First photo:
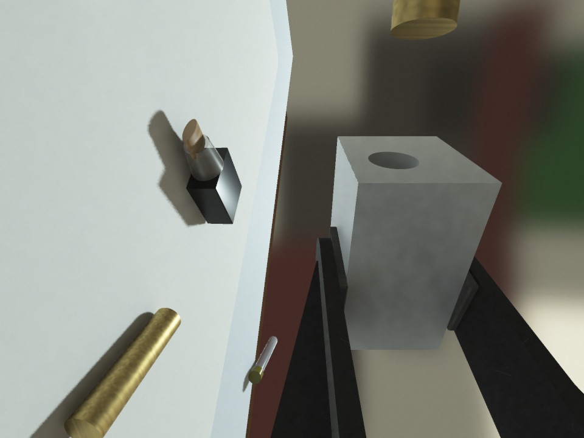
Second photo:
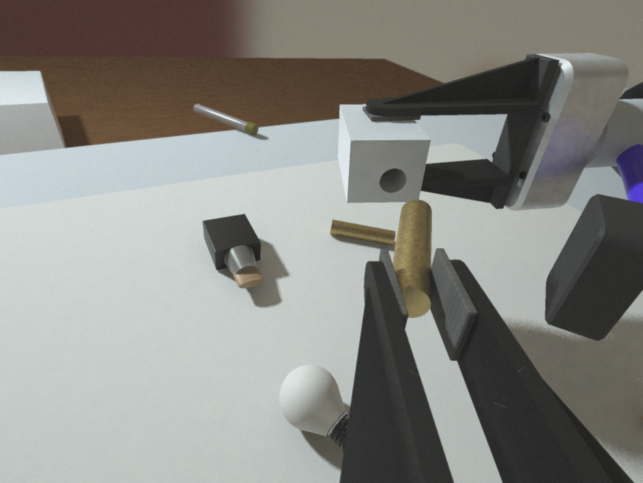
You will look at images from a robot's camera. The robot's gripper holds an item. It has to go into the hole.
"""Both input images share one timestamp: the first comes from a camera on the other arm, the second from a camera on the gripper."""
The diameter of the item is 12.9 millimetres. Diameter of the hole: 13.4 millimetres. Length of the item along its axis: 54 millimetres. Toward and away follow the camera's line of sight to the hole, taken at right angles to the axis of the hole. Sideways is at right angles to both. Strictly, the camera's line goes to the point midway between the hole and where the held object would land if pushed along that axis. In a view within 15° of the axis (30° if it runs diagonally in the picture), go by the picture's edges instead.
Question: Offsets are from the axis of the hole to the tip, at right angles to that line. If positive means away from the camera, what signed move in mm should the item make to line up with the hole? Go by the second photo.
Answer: -1.9 mm
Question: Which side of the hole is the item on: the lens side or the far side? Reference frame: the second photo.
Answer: the far side
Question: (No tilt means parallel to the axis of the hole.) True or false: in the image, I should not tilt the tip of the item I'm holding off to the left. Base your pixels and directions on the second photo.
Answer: False
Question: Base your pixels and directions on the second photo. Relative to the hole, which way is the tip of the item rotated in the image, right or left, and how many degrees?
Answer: Right, 15 degrees
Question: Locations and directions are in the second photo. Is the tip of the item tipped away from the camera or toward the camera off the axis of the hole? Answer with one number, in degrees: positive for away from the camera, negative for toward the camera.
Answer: 10
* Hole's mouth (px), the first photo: (393, 159)
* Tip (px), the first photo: (422, 29)
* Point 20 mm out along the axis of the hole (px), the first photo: (407, 79)
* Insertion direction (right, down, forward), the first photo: [0.00, 0.86, 0.52]
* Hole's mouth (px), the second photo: (392, 180)
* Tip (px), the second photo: (416, 212)
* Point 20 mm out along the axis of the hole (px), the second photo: (402, 201)
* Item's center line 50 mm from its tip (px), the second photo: (409, 292)
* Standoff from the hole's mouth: 29.9 mm
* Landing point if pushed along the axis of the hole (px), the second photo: (400, 180)
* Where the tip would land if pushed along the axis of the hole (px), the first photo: (397, 165)
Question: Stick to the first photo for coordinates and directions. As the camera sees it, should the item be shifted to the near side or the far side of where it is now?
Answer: the far side
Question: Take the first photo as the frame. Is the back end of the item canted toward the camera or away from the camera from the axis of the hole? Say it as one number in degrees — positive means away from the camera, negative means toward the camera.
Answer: 17
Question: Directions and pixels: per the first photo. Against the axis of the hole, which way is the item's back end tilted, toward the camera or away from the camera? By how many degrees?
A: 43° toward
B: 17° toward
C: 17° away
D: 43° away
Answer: C
